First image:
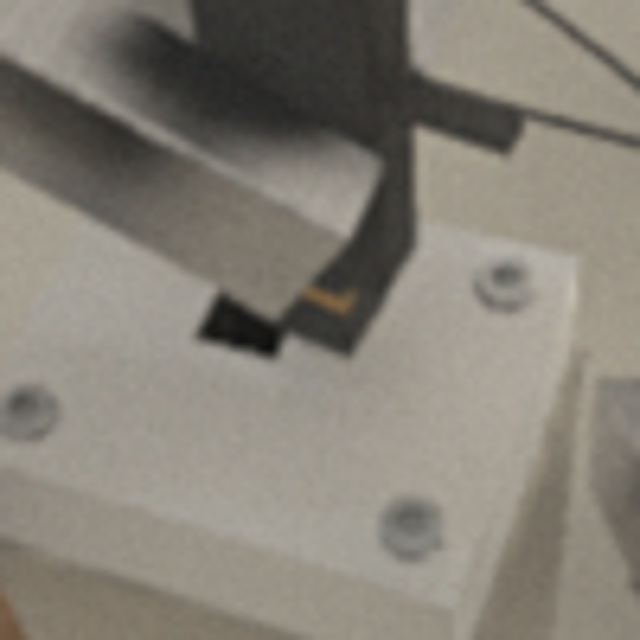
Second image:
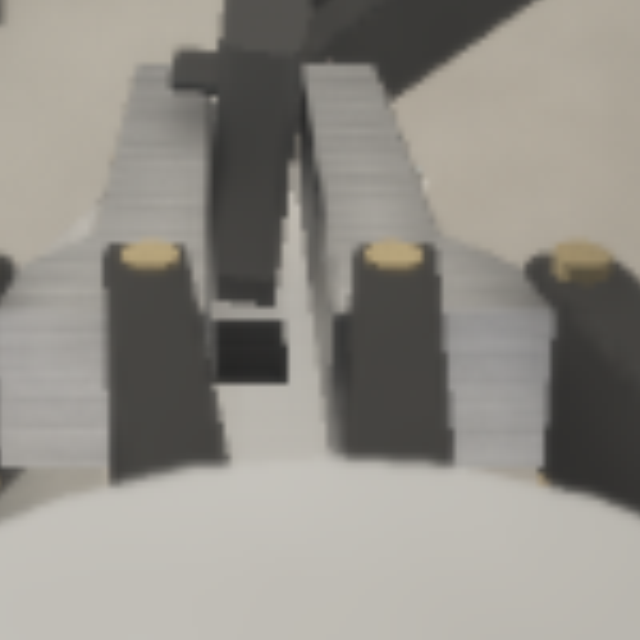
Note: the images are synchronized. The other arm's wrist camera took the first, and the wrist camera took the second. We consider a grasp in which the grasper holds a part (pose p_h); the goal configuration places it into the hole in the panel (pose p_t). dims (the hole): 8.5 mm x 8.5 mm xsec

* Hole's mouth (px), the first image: [250, 315]
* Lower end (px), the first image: [333, 316]
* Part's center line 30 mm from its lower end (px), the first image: [307, 89]
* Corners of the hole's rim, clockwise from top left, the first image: [227, 271], [308, 292], [275, 362], [192, 339]
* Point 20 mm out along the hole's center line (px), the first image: [225, 178]
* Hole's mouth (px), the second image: [250, 351]
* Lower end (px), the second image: [245, 277]
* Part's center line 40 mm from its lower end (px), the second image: [263, 59]
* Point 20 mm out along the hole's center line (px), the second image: [258, 255]
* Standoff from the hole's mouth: 2.7 mm
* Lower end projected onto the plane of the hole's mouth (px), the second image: [244, 290]
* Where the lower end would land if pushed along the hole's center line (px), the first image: [335, 333]

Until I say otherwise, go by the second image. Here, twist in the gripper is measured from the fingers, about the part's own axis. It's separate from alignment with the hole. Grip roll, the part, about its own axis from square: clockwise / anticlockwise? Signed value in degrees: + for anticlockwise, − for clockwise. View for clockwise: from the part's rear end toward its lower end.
-7

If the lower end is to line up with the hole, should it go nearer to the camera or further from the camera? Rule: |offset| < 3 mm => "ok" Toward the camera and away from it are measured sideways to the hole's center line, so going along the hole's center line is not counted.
Nearer

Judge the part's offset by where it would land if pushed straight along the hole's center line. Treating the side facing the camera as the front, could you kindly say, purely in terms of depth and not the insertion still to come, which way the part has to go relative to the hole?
Toward the front

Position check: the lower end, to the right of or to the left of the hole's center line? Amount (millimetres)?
Left, 1.3 mm

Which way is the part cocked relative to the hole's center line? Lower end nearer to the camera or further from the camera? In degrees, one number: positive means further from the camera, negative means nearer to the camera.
0
